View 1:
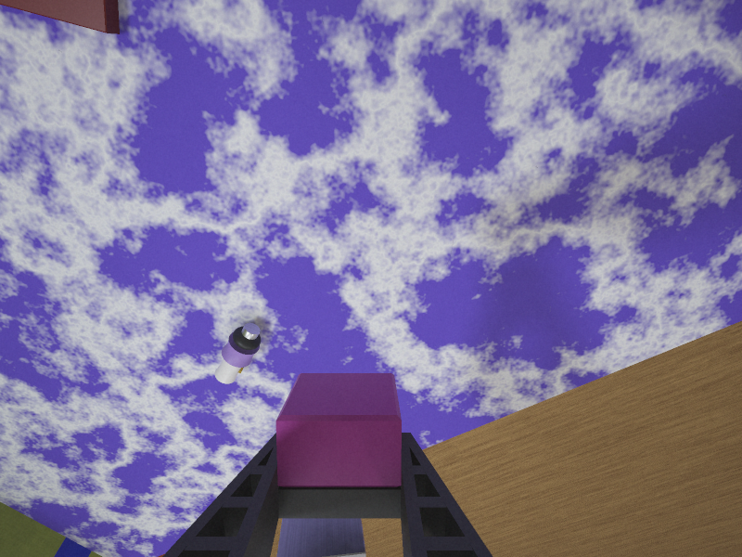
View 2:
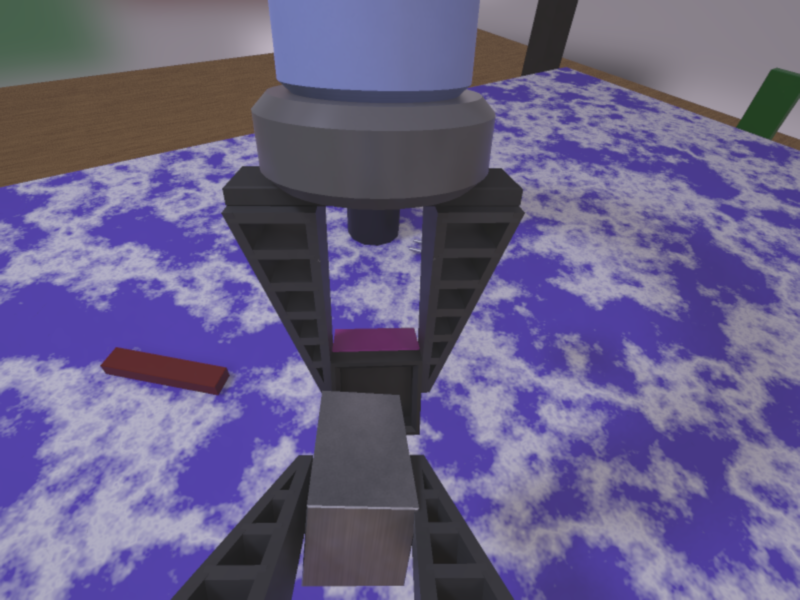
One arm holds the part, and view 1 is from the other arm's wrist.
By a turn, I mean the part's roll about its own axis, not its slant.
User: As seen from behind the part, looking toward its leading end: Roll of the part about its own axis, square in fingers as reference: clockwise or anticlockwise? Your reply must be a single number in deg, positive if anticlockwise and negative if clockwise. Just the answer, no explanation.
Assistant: -7
